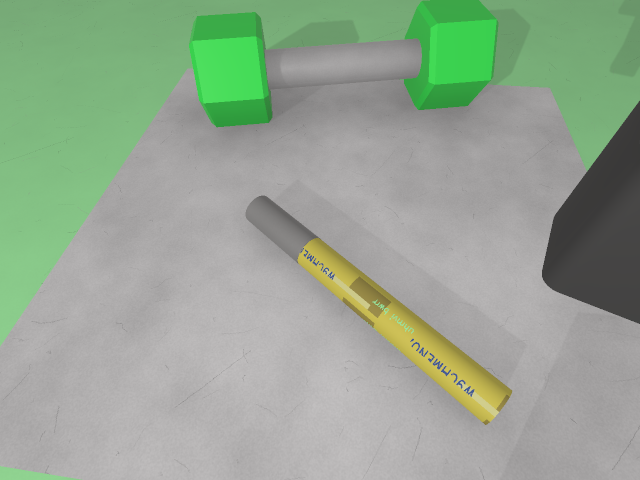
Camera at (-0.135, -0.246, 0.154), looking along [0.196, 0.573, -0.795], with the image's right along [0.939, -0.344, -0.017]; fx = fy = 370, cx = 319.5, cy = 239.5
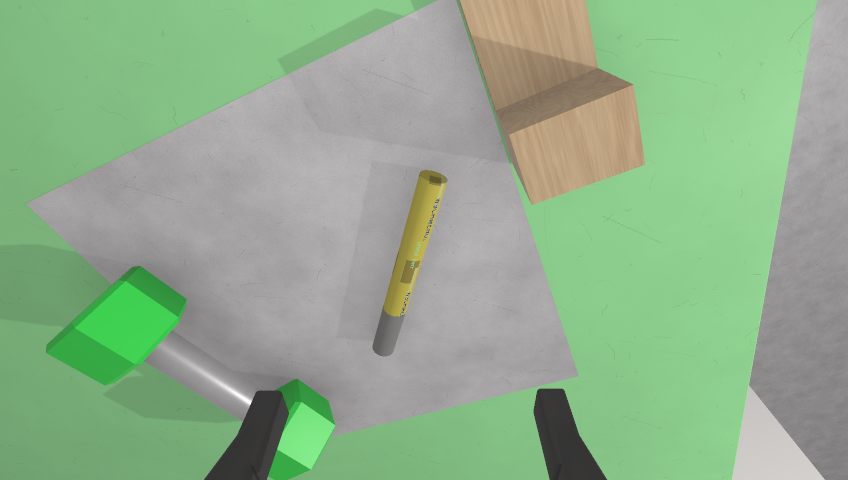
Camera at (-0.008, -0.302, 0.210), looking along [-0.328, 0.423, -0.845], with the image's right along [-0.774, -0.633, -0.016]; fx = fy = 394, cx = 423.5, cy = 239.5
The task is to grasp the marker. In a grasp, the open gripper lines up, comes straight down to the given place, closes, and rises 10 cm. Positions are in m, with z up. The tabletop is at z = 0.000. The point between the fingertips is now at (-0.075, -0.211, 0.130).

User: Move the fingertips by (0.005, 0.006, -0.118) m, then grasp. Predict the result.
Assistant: It slips out of the fingers as they lift.
